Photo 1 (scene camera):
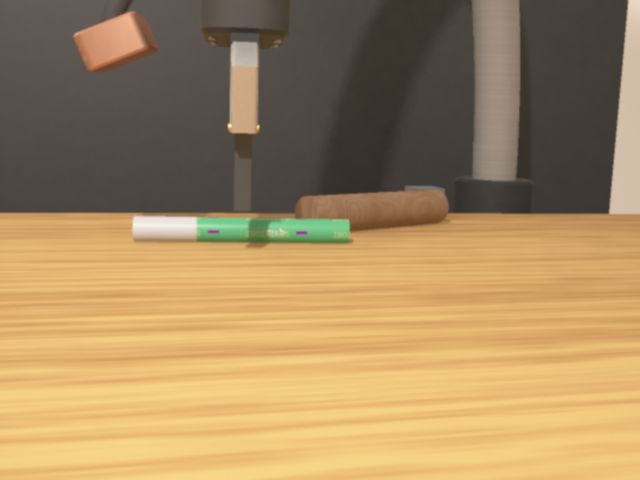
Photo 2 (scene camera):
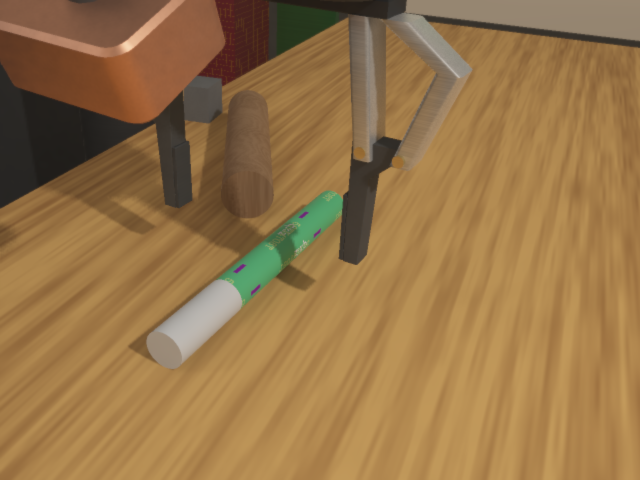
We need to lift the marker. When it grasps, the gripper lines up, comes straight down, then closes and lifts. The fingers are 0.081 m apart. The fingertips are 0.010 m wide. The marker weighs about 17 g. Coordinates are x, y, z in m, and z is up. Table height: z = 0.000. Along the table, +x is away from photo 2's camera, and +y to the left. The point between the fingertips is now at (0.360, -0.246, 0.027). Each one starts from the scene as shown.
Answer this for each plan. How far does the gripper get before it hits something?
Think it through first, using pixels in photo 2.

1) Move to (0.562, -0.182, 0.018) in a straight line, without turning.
Path of the gripper's tip: (260, 228) to (192, 97)
Height above the table: 0.027 m to 0.018 m
After 0.124 m, a finger hits the wooden rod at (267, 154).
Answer: About 0.124 m

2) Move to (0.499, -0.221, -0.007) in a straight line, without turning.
Path of the gripper's tip: (260, 228) to (238, 168)
Height above the table: 0.027 m to -0.007 m
After 0.058 m, a finger hits the marker at (314, 222).
Answer: About 0.058 m
